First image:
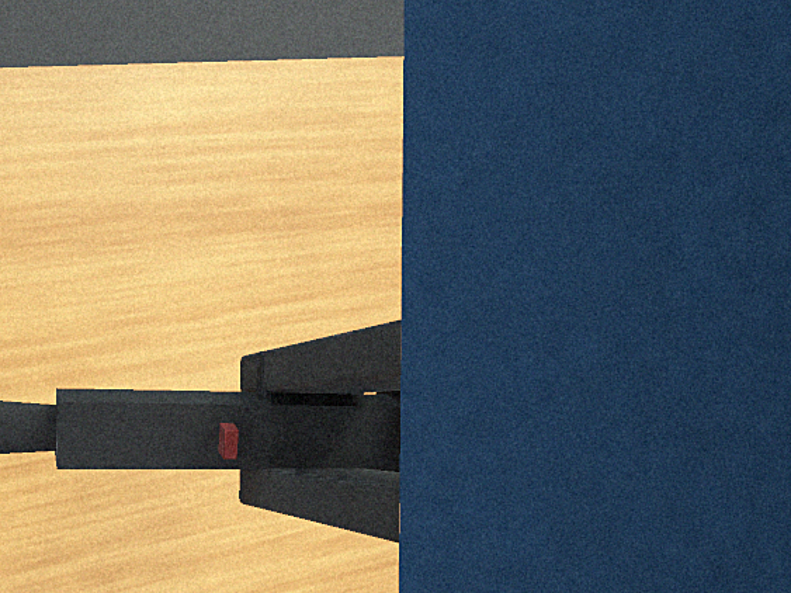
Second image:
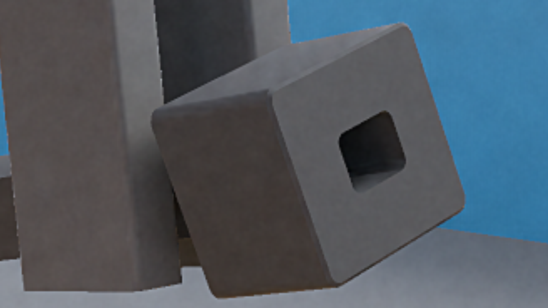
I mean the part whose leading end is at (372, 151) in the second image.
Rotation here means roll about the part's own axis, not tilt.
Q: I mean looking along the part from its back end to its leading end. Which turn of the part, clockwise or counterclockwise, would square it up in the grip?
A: Counterclockwise
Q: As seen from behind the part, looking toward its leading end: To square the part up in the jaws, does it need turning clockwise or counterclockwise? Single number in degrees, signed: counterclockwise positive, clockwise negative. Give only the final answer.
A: 15
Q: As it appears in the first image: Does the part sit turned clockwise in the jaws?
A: Yes
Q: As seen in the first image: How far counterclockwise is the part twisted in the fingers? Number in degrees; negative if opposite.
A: -15
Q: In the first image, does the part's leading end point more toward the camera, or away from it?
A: Away
